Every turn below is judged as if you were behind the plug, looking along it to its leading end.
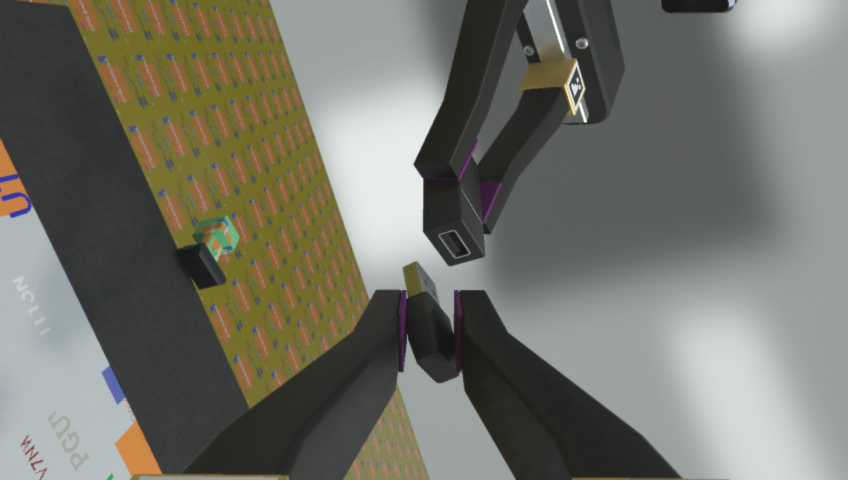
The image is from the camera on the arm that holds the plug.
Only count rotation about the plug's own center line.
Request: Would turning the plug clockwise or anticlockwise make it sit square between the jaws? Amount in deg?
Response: clockwise, 25 degrees

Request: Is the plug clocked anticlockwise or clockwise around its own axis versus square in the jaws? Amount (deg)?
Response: anticlockwise, 25 degrees
